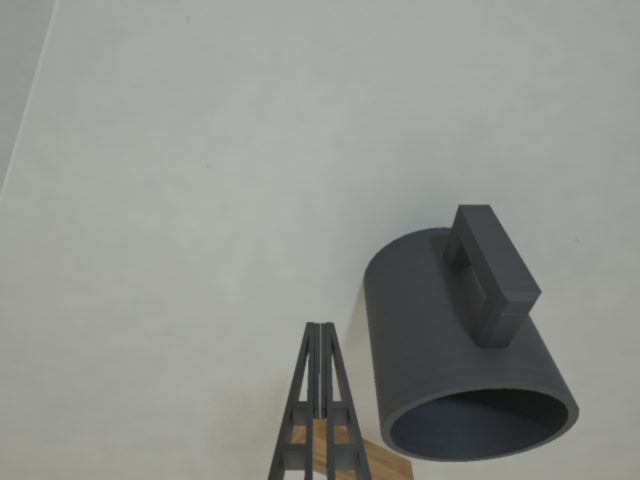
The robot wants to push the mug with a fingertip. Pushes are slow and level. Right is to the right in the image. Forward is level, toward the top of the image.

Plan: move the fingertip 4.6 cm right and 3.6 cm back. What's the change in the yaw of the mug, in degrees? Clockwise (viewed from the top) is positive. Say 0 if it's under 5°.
0
